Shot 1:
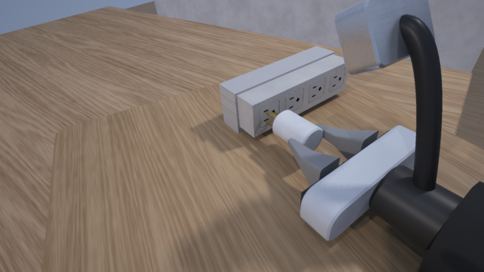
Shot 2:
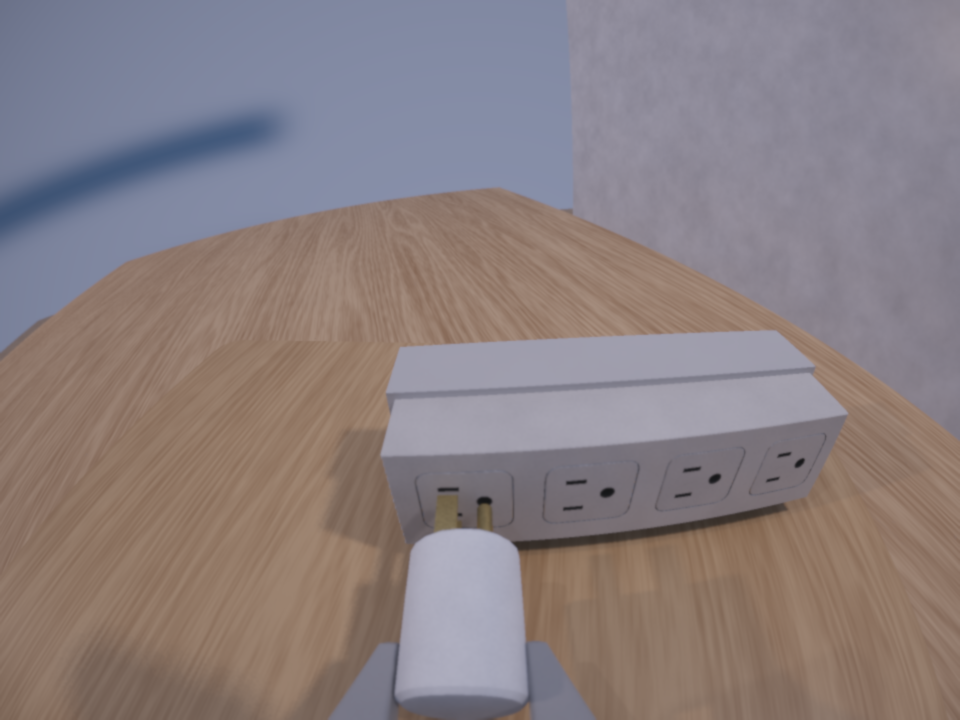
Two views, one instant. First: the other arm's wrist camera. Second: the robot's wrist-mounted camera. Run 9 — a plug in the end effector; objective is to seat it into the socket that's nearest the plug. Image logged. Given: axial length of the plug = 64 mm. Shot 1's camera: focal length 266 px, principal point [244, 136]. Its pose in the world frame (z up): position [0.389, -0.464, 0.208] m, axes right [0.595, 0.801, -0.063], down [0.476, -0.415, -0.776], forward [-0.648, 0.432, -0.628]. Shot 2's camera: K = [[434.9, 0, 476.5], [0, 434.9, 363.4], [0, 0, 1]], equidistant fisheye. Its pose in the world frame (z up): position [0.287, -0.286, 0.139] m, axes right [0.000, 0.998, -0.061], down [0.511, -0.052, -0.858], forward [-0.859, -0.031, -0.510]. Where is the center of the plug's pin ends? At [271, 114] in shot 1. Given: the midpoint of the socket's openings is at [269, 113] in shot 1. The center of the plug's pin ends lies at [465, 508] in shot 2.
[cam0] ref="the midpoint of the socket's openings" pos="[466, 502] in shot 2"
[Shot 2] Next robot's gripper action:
It's lined up and straight, so slide it straight in.
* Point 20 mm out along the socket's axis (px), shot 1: [281, 121]
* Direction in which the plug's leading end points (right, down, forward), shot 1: [-0.60, -0.48, 0.65]
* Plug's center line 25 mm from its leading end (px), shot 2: [464, 574]
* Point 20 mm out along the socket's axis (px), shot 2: [464, 553]
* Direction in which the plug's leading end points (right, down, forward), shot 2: [0.00, -0.51, 0.86]
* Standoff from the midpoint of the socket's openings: 0.0026 m
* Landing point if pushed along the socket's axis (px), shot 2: [466, 502]
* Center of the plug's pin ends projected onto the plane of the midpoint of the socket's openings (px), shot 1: [269, 113]
